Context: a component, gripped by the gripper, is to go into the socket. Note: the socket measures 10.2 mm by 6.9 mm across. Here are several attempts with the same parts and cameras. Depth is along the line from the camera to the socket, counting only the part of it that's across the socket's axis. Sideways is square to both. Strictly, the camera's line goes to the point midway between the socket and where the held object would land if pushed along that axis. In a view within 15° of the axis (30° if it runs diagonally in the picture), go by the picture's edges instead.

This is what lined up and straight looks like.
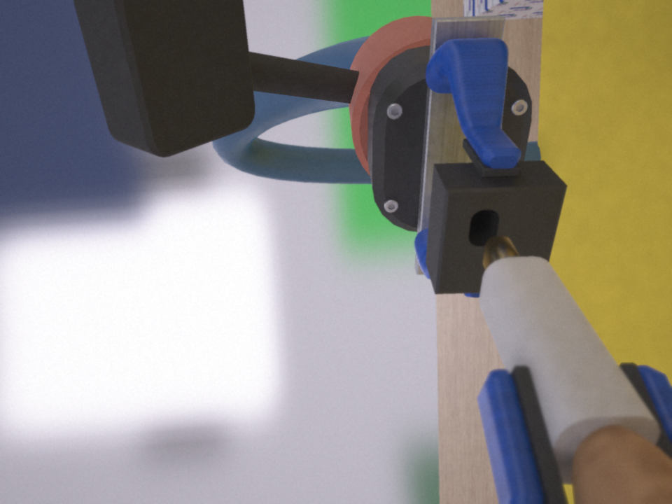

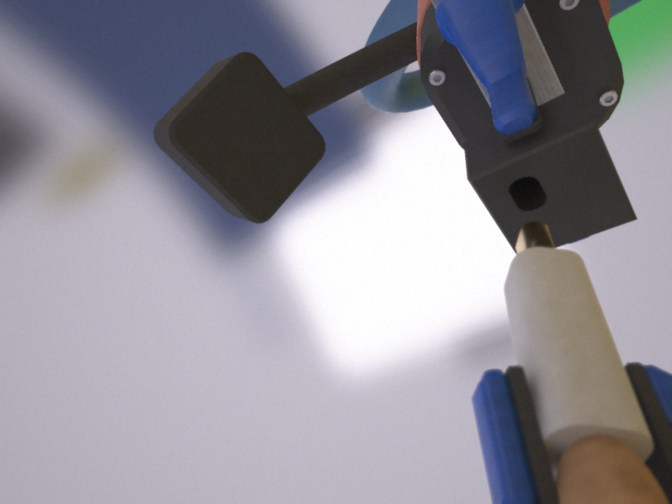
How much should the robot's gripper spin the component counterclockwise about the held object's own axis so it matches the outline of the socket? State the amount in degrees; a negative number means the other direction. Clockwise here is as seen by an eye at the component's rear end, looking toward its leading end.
36
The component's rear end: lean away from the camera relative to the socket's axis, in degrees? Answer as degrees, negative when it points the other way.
-6
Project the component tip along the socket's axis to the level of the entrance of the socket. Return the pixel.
[524, 203]
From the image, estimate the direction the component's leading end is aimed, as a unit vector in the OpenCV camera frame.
[0.14, -0.62, 0.77]

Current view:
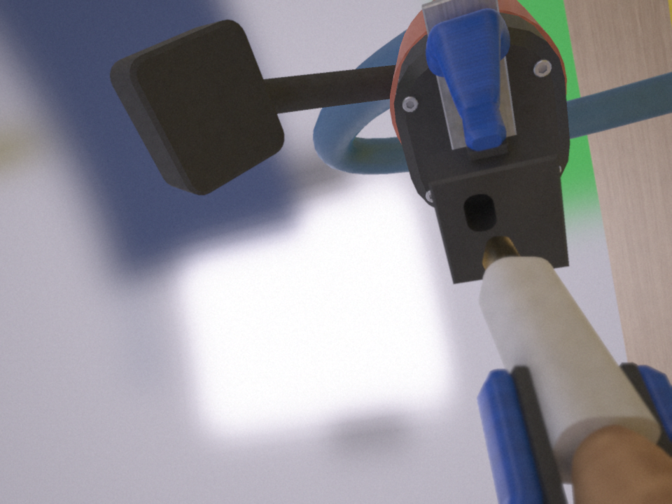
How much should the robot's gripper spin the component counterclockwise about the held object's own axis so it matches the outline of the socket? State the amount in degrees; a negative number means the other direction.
19
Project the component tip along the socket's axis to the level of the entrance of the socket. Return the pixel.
[492, 229]
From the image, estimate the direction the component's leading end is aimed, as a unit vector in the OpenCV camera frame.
[-0.01, -0.54, 0.84]

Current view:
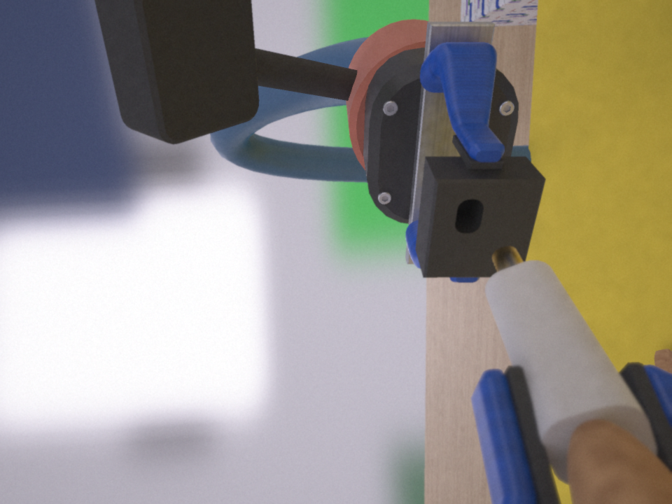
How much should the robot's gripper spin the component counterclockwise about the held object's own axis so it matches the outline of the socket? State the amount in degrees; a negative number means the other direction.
-27
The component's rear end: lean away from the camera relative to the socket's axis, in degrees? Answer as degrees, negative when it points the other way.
-5
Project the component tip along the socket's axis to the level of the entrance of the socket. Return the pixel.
[482, 215]
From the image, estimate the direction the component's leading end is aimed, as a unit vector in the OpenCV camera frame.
[0.06, -0.48, 0.88]

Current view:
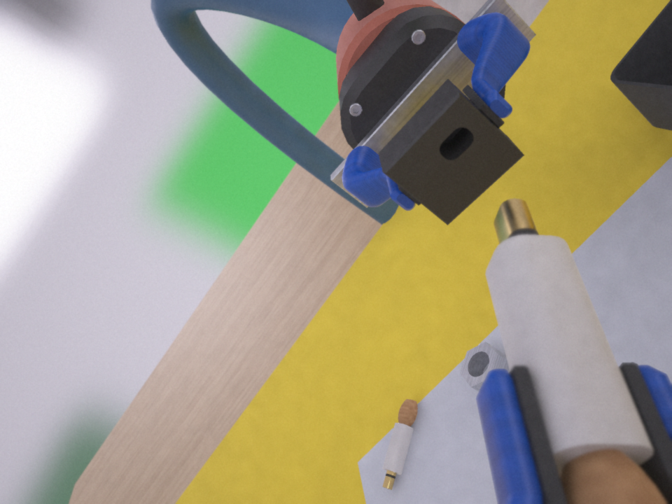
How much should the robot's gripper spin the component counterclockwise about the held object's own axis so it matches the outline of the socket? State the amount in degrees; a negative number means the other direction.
-37
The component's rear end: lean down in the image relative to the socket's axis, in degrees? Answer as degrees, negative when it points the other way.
16
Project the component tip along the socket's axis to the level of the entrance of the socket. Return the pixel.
[462, 140]
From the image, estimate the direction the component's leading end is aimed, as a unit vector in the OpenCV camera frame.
[0.01, -0.75, 0.67]

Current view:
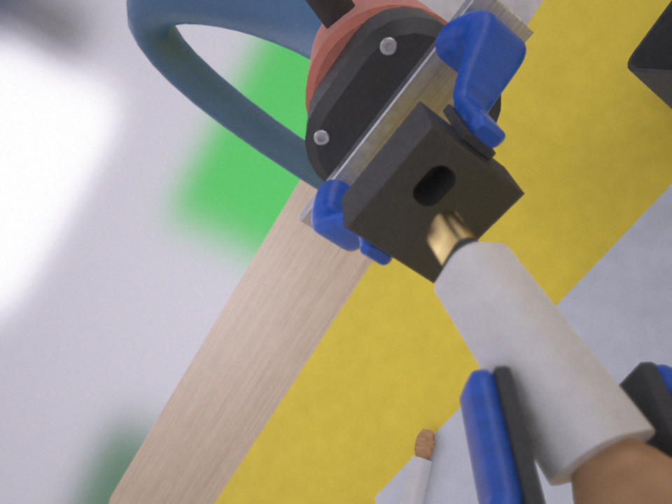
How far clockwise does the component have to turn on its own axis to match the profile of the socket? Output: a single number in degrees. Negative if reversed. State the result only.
19
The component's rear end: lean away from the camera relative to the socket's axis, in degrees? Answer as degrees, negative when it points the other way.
19
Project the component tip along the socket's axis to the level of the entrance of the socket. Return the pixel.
[433, 206]
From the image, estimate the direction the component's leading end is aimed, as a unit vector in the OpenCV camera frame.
[-0.30, -0.68, 0.67]

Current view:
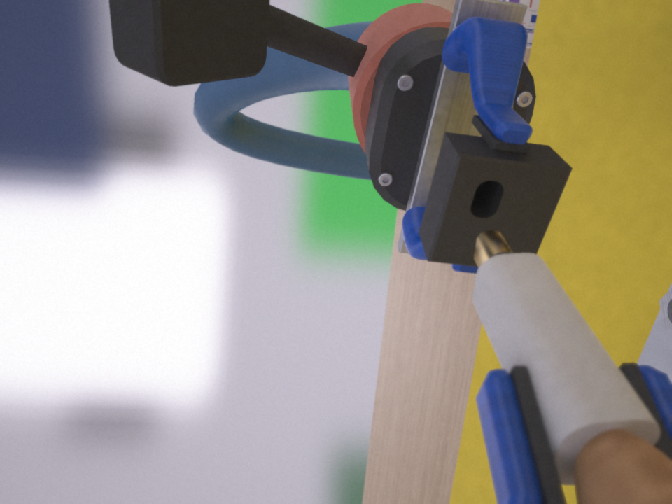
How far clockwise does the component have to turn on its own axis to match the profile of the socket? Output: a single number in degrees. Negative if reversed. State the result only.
9
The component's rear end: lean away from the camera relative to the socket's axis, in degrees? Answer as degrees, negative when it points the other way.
3
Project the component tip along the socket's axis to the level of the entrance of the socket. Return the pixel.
[469, 212]
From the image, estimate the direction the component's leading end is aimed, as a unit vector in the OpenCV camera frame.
[-0.06, -0.57, 0.82]
